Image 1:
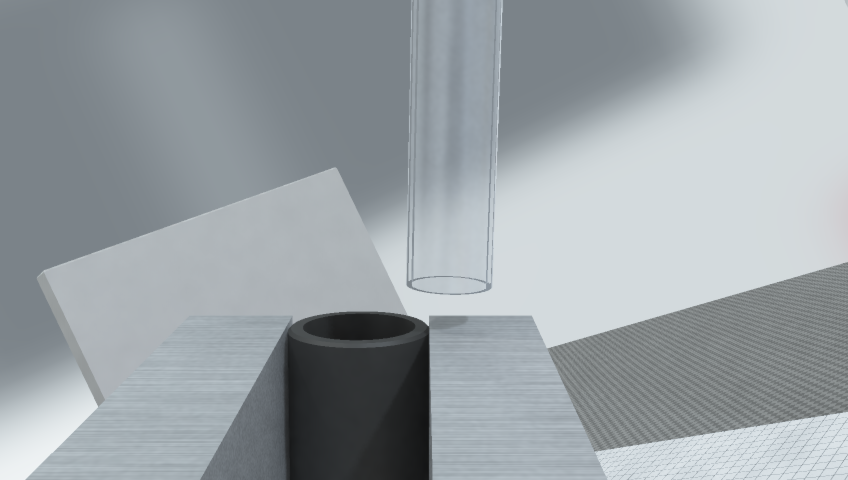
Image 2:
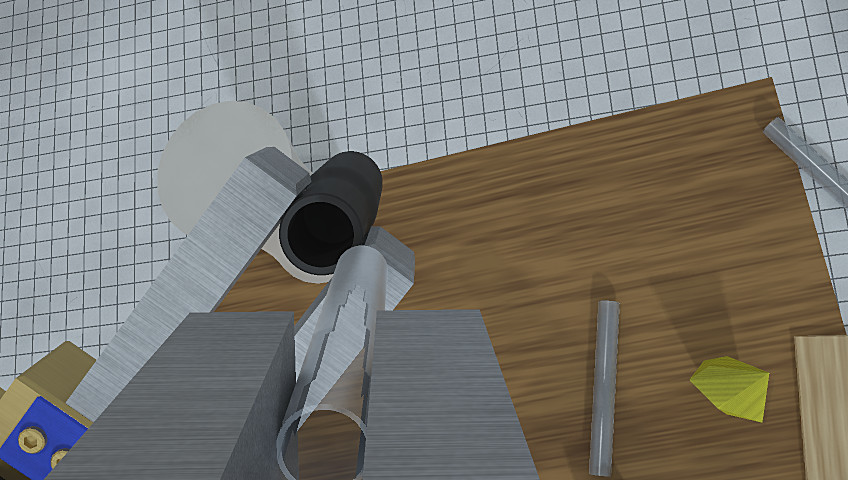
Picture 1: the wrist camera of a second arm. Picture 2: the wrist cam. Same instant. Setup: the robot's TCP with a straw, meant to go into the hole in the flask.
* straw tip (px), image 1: (449, 284)
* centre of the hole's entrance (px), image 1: (359, 326)
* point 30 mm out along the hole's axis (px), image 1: (358, 69)
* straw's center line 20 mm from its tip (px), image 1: (453, 114)
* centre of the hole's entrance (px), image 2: (320, 234)
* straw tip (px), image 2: (362, 270)
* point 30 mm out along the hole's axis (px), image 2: (304, 262)
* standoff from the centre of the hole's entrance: 0.0050 m
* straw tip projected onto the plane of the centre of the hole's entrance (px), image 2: (363, 265)
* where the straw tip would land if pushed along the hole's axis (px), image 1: (448, 326)
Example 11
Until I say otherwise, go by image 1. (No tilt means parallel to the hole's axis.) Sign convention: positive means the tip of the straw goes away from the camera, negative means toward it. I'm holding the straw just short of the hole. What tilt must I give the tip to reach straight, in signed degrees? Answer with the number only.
-2
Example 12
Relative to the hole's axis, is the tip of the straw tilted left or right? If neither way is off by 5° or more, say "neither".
neither
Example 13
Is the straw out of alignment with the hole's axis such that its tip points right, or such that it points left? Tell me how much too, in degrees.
1° left
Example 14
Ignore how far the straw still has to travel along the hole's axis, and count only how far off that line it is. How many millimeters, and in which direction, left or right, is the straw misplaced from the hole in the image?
10.7 mm, right
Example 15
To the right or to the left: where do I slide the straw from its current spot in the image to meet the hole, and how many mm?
To the left, 10.7 mm
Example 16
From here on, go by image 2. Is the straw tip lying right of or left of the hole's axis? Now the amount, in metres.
0.0085 m right
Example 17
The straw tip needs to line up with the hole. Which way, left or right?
left
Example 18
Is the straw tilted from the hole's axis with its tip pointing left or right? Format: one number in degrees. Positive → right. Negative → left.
0
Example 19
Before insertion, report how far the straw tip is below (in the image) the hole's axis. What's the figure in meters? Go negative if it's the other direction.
0.0064
